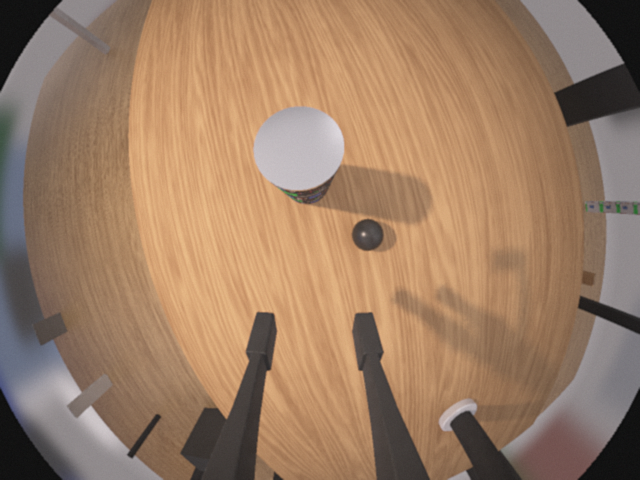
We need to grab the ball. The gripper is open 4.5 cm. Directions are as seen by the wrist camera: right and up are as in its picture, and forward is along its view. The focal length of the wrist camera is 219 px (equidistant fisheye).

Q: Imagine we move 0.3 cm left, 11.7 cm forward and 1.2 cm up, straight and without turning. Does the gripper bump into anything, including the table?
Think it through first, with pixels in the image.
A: Path of the gripper's tip: (314, 323) to (314, 273)
Height above the table: 14.2 cm to 2.4 cm
Nothing is in the way.
Answer: No.
